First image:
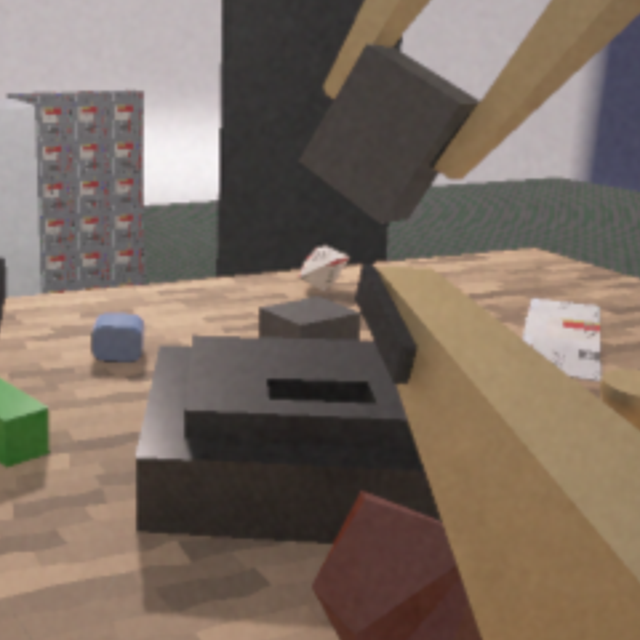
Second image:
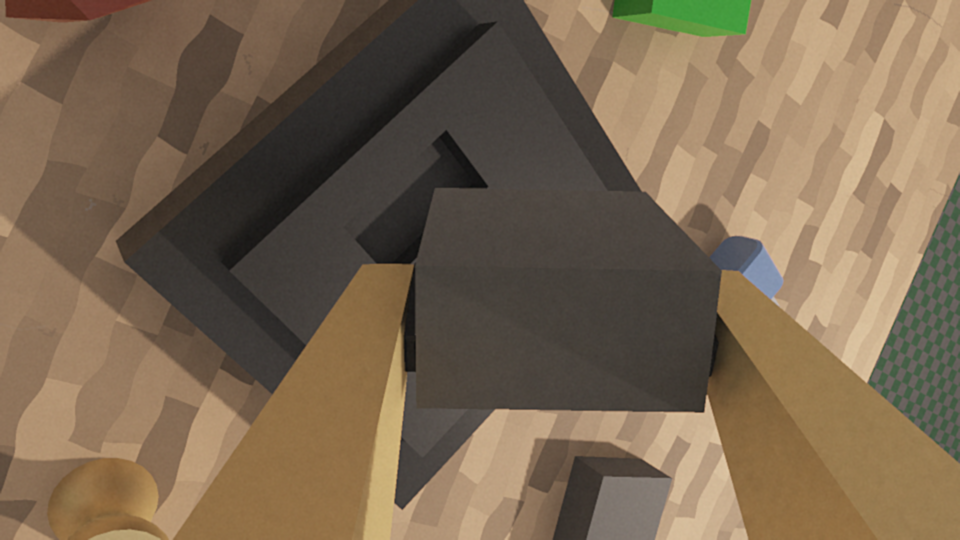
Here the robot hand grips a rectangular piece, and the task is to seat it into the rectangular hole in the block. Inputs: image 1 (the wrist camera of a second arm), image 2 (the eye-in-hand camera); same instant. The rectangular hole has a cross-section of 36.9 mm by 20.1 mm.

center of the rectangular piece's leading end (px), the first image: (352, 189)
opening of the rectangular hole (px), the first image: (319, 390)
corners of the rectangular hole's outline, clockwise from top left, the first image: (266, 377), (368, 381), (377, 404), (269, 399)
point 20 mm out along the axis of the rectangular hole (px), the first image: (322, 337)
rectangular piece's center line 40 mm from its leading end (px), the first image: (421, 79)
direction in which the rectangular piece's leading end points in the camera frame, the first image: [-0.37, 0.78, 0.51]
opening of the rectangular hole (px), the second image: (419, 205)
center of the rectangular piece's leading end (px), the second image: (538, 242)
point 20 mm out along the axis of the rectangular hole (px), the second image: (453, 217)
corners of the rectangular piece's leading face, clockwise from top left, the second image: (435, 187), (645, 191), (636, 294), (434, 290)
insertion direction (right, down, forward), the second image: [-0.48, -0.21, 0.85]
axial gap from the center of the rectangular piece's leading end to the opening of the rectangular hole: 74.8 mm
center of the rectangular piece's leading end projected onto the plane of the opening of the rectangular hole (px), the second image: (377, 189)
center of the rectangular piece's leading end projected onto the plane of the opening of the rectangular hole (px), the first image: (339, 403)

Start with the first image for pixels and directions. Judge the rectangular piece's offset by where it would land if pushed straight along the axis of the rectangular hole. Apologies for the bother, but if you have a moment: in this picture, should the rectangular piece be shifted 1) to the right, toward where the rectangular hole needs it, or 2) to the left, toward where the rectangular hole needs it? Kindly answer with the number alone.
2

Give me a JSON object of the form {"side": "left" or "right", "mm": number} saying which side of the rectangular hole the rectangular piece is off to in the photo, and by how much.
{"side": "right", "mm": 7.1}

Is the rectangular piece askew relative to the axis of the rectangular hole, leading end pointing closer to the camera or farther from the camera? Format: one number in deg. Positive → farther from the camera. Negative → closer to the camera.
11

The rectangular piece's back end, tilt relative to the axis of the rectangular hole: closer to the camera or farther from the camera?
closer

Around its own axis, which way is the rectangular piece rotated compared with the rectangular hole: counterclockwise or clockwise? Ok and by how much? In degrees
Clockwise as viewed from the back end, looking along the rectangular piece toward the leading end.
clockwise, 39°

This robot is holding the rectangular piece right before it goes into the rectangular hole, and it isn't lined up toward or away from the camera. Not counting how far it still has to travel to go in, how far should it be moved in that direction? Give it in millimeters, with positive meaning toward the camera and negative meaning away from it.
-10.2 mm

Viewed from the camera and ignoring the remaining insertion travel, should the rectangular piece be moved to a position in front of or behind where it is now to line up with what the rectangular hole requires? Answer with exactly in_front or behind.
behind

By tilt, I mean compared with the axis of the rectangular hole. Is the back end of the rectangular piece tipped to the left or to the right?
right

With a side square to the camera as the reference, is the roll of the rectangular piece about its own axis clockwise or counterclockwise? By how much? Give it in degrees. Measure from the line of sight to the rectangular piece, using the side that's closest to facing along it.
clockwise, 23°
